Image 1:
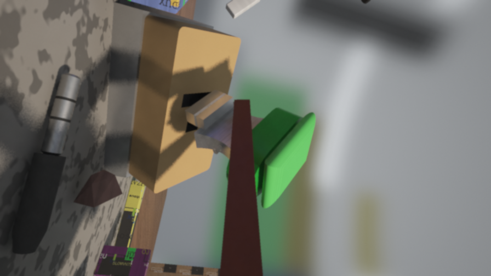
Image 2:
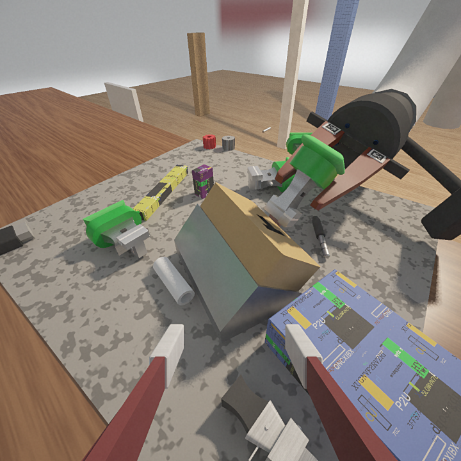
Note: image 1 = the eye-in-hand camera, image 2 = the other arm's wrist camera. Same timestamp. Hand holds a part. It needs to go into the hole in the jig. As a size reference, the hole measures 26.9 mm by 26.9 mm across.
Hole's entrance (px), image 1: (195, 112)
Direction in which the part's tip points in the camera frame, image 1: [-0.81, -0.41, 0.41]
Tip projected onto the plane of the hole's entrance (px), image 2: (270, 225)
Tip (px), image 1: (202, 116)
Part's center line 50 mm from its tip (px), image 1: (270, 150)
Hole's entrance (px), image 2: (268, 223)

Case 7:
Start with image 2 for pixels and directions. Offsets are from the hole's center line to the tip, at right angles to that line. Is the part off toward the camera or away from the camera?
away from the camera
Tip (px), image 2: (276, 217)
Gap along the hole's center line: 8.4 mm
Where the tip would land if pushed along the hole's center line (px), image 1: (192, 111)

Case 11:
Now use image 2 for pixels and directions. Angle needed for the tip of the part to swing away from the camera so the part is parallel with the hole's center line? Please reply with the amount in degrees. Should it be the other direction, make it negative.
-1
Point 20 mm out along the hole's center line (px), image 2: (282, 205)
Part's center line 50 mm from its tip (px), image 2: (315, 168)

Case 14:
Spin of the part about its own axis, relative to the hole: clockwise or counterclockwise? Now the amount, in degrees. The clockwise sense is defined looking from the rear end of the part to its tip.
Counterclockwise, 25°

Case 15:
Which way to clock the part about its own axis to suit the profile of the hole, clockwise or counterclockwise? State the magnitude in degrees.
Clockwise, 25°
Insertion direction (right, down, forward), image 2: [-0.56, 0.78, 0.28]
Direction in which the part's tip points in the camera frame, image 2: [-0.56, 0.77, 0.30]

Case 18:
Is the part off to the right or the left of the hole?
It's off to the right.
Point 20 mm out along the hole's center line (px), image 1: (218, 124)
